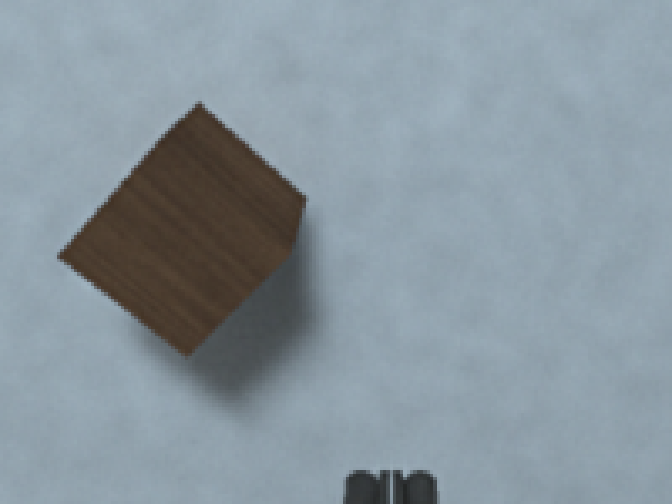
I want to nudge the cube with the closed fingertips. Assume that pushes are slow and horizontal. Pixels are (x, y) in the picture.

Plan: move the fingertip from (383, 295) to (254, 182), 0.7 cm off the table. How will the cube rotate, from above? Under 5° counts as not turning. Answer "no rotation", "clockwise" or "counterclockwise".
counterclockwise
